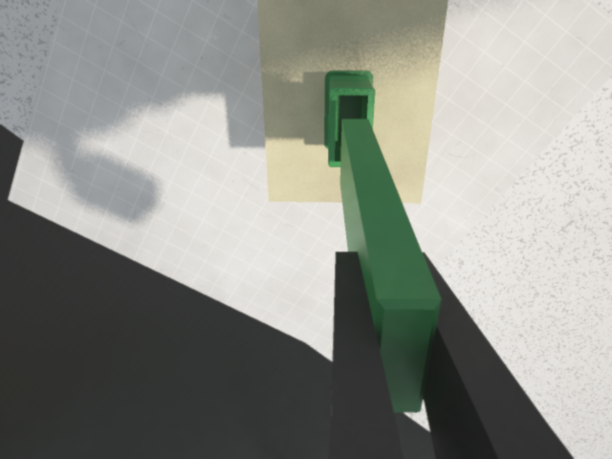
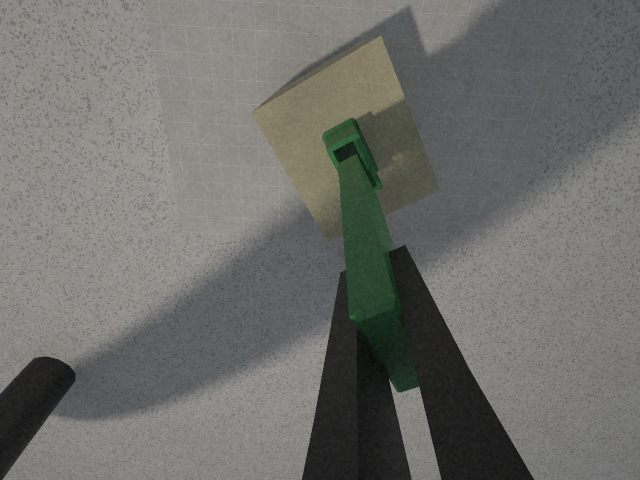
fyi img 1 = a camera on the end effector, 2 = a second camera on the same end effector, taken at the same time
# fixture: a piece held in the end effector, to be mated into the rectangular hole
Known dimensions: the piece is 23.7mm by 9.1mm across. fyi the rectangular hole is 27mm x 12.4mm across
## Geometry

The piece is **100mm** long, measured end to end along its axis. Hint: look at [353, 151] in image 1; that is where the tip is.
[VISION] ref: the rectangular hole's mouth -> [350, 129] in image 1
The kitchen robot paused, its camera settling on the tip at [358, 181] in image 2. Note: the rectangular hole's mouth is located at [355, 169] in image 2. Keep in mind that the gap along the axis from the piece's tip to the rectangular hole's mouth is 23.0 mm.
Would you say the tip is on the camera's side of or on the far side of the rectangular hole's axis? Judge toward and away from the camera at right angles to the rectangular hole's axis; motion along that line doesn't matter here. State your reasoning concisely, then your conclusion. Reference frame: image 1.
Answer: Image 1: tip at [353, 151], rectangular hole at [350, 129]
Image 2: tip at [358, 181], rectangular hole at [355, 169]
Let g be the gap along the axis, d the offset away from image 1's camera, and s the offset to the right in image 1
s ≈ -0.3 mm
In image 1 it looks 7.7 mm out along the axis: 0.27 g + 0.96 d = 7.7
In image 2 it looks 5.6 mm out along the axis: 0.31 g - 0.89 d + 0.34 s = 5.6
Solving: g = 22.9 mm, d = 1.6 mm
So: far side

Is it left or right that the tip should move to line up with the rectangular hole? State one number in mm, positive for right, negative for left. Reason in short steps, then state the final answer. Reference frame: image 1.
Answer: Tip at [353, 151], rectangular hole at [350, 129]
Gap along the axis ≈ 23.0 mm
Pushed straight in, it lands at [350, 133]
Its miss has a component of 0.9 px left
Scale that way ≈ 2.5 px/mm
Offset = 0.9 / 2.5 = 0.4 mm
So: 0.4

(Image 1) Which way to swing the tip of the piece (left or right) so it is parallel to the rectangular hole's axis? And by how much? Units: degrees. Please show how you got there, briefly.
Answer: Tip at [353, 151]
50 mm back along its center line: [367, 215]
If it were straight, that would be at [363, 214]
The difference has a component of 4.0 px right
At about 3.97 px/mm, that's 4.0 / 3.97 = 1.0 mm
Its back end leans asin(1.0 / 50) = 1° that way, so its tip points left
So: 1 deg right

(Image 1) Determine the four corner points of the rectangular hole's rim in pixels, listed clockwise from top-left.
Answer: [336, 95], [368, 95], [364, 161], [334, 161]

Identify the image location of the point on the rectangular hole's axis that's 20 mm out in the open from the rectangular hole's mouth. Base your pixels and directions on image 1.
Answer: [353, 144]

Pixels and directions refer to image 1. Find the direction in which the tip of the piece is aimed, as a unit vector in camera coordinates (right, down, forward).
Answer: [0.02, -0.48, 0.87]

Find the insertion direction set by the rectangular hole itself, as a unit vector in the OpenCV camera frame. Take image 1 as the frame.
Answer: [0.05, -0.48, 0.88]

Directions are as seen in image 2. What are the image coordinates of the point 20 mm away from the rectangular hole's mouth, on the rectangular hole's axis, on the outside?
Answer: [359, 182]

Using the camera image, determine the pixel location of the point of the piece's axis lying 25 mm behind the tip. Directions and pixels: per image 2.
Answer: [363, 202]

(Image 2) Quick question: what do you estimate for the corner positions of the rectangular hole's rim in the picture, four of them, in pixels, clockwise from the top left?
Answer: [332, 151], [355, 139], [377, 185], [355, 196]

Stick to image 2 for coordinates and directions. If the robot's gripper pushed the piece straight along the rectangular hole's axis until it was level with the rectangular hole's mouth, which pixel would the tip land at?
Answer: [354, 166]

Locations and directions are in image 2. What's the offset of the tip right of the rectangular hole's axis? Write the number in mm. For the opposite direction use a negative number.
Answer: -0.2
